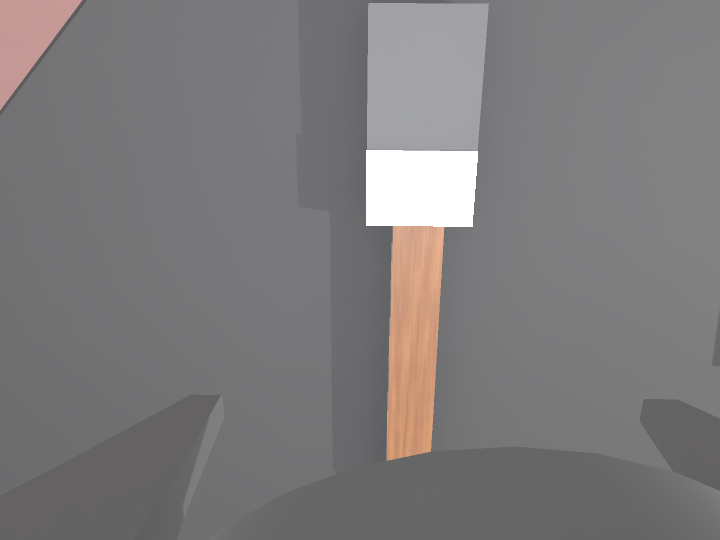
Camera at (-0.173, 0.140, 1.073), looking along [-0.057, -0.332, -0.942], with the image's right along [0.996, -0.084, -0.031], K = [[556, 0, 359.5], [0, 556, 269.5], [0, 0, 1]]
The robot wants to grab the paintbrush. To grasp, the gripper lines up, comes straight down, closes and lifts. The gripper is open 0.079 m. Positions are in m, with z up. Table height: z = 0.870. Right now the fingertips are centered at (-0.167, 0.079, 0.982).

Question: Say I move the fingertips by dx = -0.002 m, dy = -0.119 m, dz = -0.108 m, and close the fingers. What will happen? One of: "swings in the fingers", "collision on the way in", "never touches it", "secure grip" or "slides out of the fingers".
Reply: never touches it

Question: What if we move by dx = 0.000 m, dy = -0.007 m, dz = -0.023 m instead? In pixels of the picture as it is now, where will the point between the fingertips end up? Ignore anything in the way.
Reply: (422, 376)

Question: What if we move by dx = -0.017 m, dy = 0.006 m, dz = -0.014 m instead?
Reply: (341, 349)
